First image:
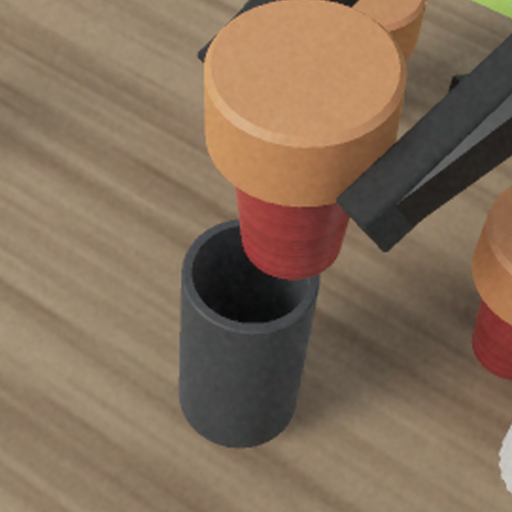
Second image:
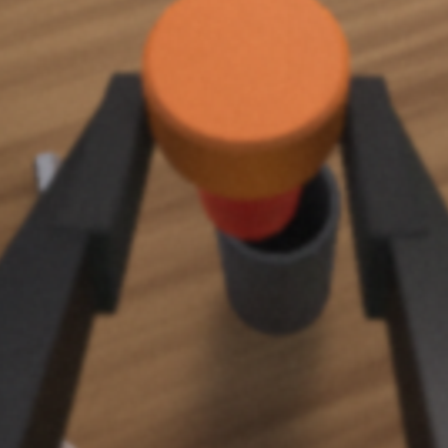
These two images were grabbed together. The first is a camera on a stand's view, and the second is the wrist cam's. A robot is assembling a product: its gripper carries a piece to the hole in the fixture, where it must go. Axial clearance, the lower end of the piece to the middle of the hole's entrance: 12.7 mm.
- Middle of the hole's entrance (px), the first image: [250, 273]
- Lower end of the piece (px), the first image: [291, 237]
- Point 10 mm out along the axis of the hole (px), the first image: [254, 239]
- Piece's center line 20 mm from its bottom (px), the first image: [297, 160]
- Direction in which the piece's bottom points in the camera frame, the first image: [0.05, 0.58, 0.82]
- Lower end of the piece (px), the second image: [248, 192]
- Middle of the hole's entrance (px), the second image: [276, 199]
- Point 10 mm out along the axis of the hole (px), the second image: [275, 175]
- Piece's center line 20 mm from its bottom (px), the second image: [247, 133]
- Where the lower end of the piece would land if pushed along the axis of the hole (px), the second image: [251, 221]
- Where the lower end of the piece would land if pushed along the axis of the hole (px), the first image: [285, 280]
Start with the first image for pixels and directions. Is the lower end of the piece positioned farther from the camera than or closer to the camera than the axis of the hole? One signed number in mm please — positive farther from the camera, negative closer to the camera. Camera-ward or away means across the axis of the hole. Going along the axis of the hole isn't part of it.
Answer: -0.5
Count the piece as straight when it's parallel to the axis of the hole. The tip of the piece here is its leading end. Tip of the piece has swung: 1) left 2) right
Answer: 2
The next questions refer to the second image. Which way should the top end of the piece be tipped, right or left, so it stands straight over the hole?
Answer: It should be tipped left.
